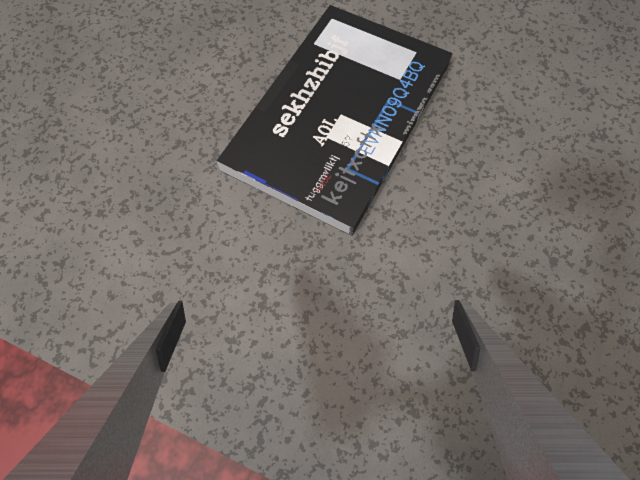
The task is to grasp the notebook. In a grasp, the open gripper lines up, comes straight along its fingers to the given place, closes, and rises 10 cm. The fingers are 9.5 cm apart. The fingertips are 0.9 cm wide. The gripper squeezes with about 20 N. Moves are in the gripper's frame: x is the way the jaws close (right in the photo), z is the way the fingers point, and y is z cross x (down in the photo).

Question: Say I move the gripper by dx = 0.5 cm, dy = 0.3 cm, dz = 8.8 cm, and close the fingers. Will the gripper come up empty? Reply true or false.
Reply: true
